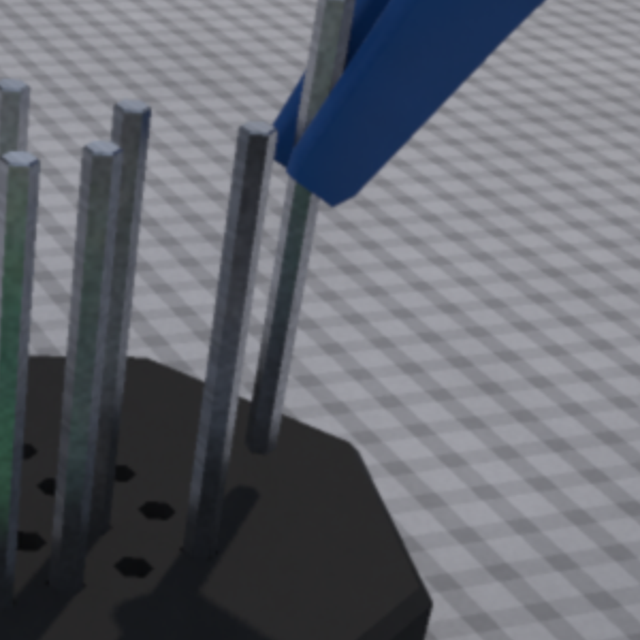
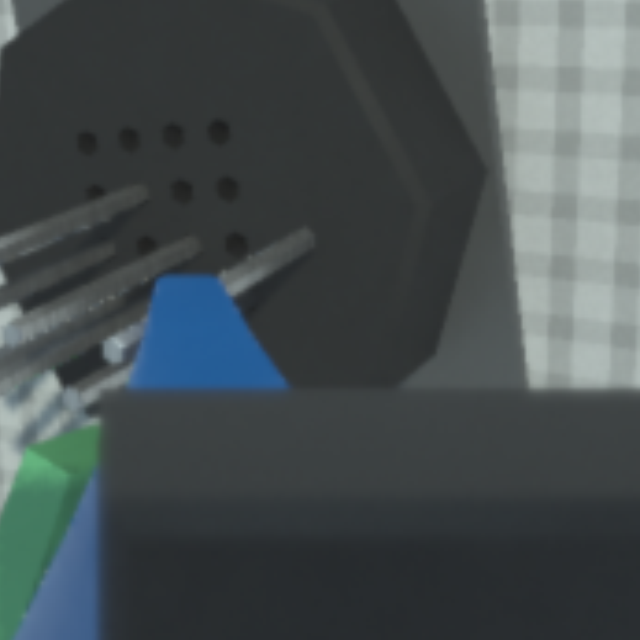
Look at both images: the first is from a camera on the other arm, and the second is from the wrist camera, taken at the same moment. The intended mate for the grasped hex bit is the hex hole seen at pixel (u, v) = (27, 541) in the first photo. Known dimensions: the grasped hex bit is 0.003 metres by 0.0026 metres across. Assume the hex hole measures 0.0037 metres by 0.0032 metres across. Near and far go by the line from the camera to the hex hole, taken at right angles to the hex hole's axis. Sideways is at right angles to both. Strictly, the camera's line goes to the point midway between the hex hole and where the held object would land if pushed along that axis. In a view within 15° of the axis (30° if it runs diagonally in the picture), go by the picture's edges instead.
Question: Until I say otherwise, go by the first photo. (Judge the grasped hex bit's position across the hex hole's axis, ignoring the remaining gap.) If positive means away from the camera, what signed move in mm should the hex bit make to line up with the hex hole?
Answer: -15.6 mm
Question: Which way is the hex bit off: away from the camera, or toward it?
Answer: away
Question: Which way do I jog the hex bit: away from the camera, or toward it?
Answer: toward
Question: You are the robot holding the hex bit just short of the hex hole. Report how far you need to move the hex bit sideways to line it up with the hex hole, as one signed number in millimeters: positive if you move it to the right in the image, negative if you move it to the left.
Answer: -20.5 mm
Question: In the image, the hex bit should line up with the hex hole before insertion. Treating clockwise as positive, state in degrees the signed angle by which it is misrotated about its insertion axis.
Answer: +12°
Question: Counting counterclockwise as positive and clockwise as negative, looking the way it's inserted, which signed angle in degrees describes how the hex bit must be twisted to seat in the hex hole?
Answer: 12°
